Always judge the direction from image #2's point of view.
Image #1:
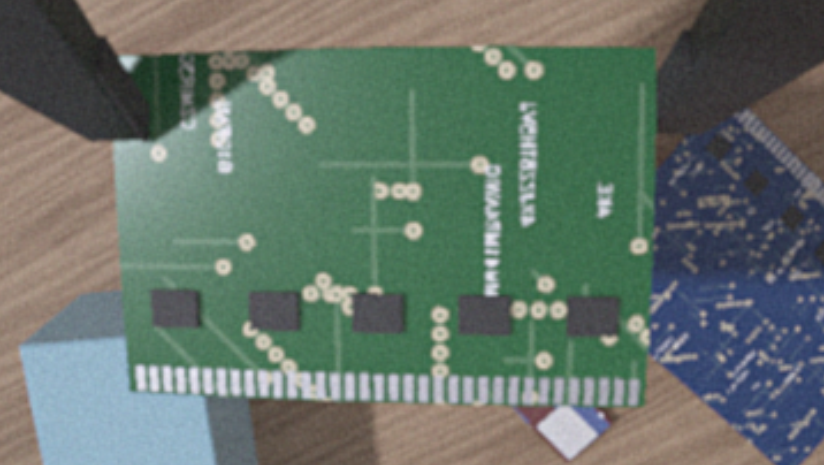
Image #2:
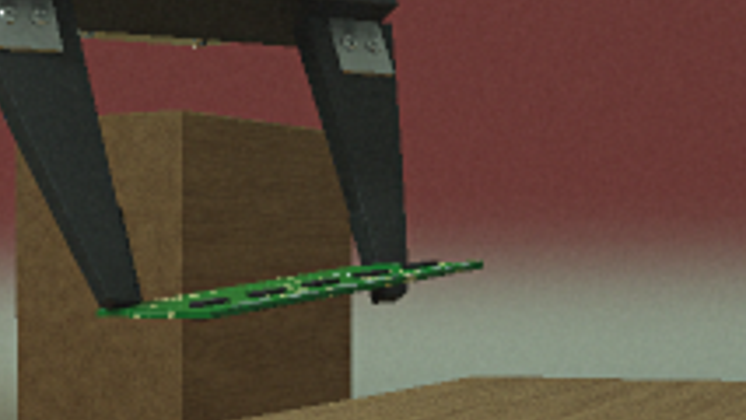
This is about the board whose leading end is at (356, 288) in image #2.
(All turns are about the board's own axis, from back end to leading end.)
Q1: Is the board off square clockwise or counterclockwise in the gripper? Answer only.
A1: Counterclockwise
